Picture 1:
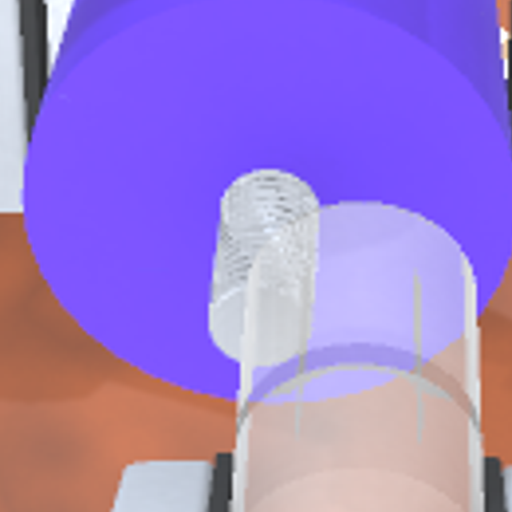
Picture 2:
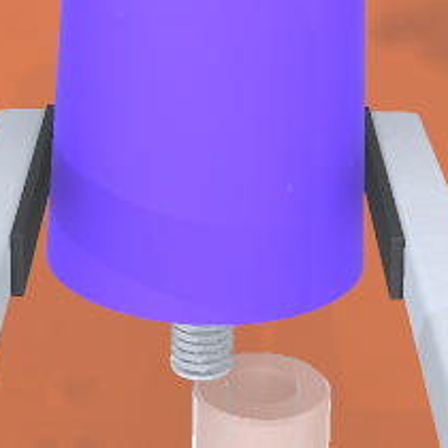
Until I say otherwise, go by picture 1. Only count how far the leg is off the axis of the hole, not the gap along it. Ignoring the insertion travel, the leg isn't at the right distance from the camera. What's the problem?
It's too far from the camera.
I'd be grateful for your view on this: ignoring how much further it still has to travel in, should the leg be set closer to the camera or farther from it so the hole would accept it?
closer
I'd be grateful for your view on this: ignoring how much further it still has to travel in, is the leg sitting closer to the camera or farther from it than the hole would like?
farther
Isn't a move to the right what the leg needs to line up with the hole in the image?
Yes
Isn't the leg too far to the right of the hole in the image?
No
